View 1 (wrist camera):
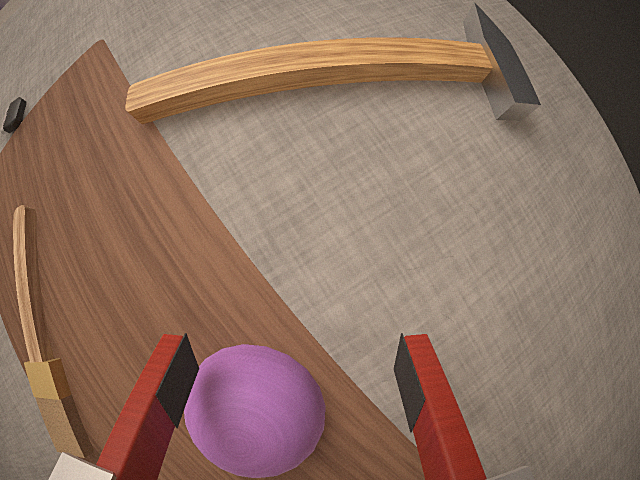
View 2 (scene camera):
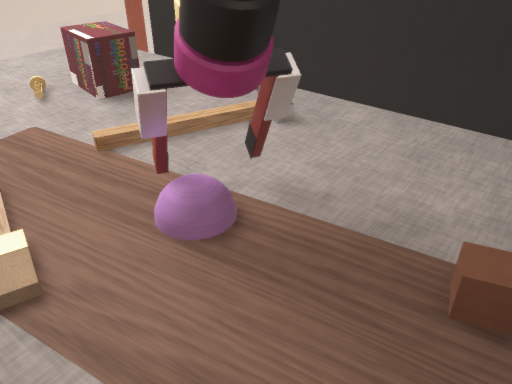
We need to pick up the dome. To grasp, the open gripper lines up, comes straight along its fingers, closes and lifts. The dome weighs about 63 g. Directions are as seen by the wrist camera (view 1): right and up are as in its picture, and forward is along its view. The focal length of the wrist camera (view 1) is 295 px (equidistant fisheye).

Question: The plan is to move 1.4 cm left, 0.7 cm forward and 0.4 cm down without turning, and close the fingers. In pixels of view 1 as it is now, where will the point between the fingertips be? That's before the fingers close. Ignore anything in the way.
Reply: [260, 358]

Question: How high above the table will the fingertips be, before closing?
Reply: 2.7 cm

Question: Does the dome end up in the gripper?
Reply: No

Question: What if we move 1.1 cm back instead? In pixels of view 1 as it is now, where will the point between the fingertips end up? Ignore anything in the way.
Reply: [289, 368]

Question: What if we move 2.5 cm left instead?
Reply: [228, 353]

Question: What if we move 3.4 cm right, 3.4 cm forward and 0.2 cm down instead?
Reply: [367, 334]

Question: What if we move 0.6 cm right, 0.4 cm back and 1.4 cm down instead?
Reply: [308, 393]

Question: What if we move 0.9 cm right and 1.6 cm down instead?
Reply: [315, 392]
